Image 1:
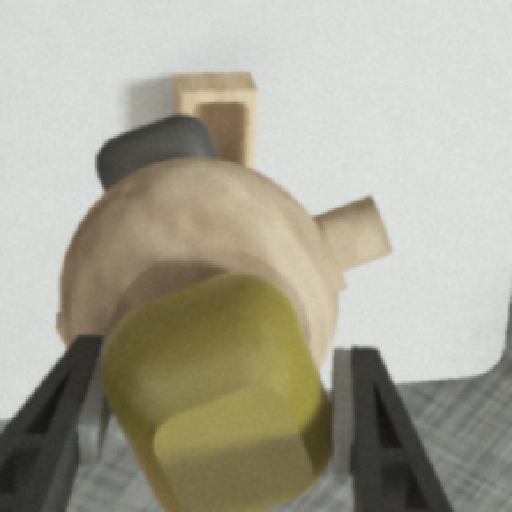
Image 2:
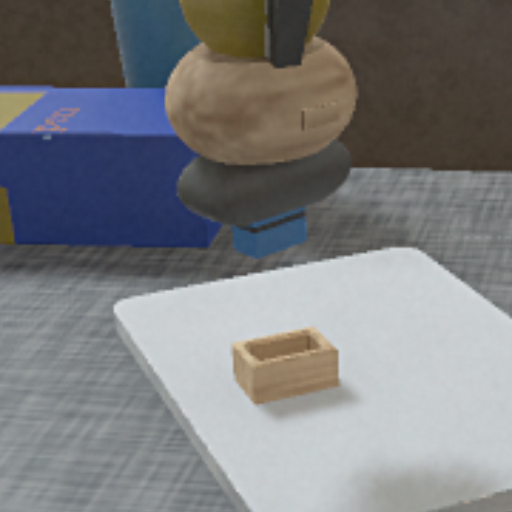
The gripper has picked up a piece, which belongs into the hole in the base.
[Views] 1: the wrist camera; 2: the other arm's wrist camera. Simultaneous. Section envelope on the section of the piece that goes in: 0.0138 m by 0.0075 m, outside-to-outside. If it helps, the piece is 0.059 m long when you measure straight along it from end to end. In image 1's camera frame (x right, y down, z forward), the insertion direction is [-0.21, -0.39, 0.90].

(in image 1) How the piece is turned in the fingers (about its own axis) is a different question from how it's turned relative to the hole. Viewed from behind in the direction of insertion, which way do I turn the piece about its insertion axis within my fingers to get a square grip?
Clockwise

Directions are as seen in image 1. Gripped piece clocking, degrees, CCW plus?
+20°

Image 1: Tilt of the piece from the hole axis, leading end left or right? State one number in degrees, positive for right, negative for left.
0

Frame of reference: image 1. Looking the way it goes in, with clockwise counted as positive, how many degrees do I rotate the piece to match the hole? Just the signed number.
+20

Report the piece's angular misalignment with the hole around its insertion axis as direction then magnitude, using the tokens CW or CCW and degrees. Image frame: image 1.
CCW 20

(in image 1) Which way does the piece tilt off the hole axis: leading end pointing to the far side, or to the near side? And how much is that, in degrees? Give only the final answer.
0°

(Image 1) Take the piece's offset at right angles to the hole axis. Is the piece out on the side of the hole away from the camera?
No

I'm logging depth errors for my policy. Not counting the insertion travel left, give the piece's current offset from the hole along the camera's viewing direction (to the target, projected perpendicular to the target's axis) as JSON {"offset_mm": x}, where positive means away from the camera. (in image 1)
{"offset_mm": -6.9}

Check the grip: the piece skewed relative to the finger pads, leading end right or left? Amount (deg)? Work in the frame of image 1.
Left, 12°

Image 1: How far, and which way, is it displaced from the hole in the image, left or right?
7.9 mm left

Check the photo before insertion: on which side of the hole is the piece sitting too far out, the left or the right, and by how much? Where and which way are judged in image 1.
The left, 7.9 mm

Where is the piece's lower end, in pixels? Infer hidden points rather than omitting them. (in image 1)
[179, 191]

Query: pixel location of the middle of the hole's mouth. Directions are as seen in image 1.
[218, 144]

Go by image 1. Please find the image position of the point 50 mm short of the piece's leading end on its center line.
[223, 401]

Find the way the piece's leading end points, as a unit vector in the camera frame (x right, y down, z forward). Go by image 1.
[-0.21, -0.39, 0.90]

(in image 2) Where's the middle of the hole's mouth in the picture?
[284, 345]

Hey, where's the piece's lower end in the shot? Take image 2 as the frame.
[270, 245]

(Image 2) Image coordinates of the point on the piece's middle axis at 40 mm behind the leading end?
[258, 42]

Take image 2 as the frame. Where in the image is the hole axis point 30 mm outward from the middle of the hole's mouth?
[276, 213]

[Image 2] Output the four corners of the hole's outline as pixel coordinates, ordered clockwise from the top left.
[244, 344], [308, 330], [324, 346], [258, 360]

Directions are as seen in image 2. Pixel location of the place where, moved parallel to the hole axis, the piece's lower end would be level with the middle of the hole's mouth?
[278, 366]

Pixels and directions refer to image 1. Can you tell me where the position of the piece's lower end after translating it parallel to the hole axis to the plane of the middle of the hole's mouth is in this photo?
[164, 120]

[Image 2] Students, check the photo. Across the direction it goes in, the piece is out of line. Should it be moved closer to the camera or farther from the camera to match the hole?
Farther

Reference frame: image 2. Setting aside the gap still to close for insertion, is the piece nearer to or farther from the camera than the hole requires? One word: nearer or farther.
nearer

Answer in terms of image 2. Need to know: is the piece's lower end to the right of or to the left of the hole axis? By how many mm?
Left, 1.5 mm

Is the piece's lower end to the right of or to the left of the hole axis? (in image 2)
Left
